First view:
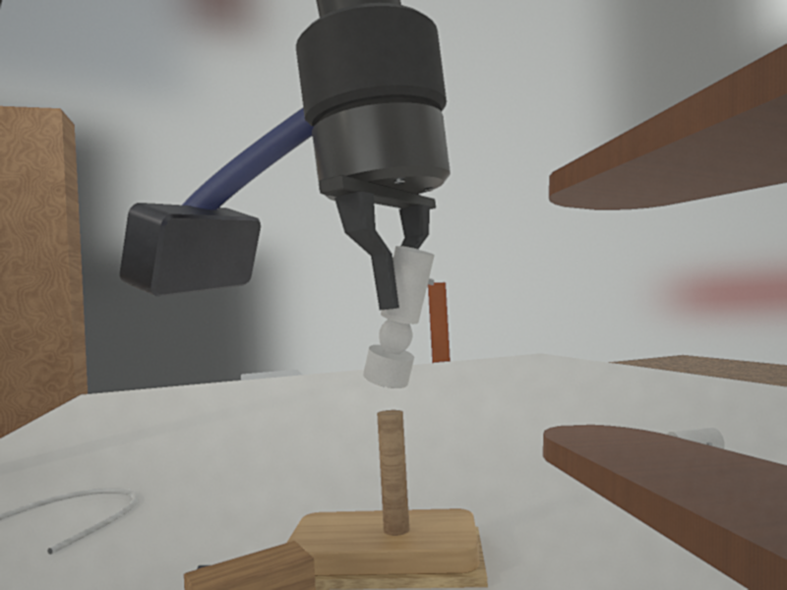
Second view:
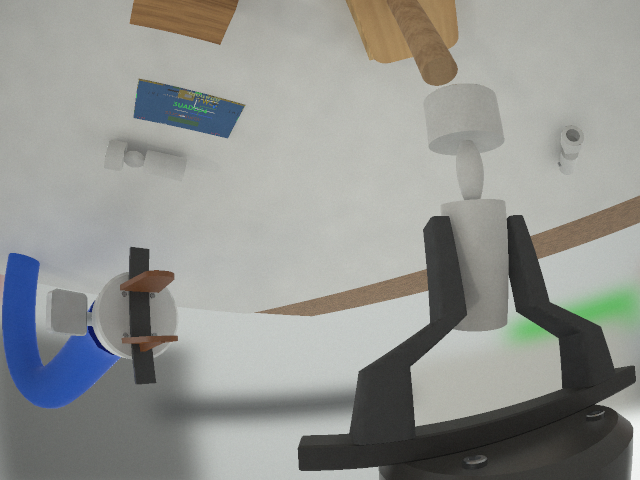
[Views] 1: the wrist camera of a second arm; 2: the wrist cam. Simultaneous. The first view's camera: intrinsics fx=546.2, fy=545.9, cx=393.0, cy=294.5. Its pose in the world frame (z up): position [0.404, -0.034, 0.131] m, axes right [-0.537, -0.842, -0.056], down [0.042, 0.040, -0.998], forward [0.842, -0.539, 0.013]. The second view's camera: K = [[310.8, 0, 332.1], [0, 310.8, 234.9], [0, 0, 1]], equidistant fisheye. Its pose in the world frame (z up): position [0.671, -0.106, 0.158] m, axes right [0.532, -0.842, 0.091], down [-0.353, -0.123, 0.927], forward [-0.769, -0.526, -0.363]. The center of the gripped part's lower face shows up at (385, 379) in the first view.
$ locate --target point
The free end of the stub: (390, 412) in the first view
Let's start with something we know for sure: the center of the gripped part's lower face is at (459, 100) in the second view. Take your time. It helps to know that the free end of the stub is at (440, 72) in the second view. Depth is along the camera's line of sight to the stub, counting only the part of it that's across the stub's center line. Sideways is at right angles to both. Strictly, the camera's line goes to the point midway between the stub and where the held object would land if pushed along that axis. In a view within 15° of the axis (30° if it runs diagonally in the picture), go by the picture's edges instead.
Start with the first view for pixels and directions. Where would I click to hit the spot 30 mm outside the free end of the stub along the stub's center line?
(386, 353)
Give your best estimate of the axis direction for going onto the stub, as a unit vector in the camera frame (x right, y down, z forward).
[0.06, 1.00, -0.01]
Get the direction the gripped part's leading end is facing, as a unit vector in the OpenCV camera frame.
[-0.22, 0.96, 0.17]
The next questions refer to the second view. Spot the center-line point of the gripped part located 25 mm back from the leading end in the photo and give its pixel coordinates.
(470, 177)
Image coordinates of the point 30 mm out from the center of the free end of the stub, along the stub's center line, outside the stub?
(468, 138)
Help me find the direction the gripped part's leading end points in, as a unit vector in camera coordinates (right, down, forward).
[-0.03, -1.00, 0.04]
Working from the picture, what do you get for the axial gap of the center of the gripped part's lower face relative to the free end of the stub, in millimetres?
16.5
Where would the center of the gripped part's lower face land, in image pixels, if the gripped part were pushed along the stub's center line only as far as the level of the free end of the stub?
(444, 68)
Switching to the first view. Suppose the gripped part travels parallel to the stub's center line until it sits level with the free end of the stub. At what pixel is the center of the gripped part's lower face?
(387, 411)
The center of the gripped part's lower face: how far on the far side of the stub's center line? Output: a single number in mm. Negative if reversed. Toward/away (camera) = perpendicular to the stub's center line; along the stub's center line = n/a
1.8
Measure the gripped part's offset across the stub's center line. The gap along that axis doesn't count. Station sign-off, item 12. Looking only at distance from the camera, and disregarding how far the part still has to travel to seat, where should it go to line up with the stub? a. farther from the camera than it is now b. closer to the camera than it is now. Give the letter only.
b
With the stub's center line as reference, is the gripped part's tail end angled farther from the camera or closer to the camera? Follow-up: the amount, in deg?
11.5 degrees closer
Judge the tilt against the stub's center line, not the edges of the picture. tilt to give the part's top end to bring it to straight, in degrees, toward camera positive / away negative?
-11.5°
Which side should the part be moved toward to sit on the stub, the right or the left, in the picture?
right
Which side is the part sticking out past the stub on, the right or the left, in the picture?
left
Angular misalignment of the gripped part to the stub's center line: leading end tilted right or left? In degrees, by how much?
15.5 degrees left
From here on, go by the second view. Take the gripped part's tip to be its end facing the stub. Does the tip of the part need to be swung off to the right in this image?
No.
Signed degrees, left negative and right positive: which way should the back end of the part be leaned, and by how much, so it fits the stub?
+13.3°
